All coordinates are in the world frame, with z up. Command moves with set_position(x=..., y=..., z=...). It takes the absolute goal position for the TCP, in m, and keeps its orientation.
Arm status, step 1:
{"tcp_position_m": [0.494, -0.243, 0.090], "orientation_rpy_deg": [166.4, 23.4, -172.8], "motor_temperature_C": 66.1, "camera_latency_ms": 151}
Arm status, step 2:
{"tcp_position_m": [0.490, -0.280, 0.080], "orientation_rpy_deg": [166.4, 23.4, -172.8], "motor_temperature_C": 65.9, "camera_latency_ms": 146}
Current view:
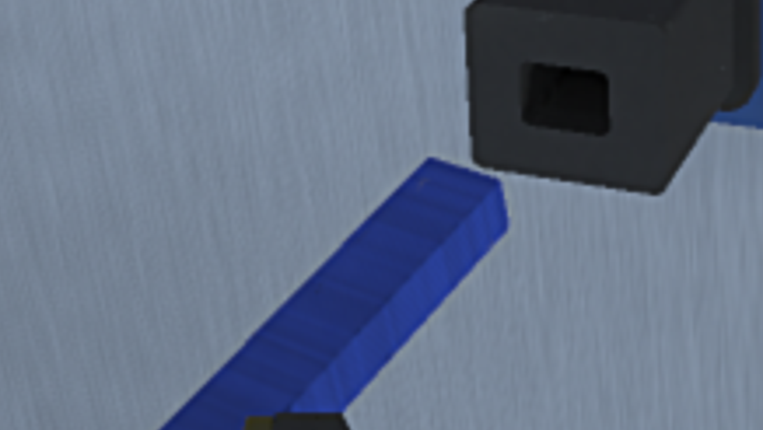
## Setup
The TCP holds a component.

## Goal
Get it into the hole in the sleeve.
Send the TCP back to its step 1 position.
set_position(x=0.494, y=-0.243, z=0.090)
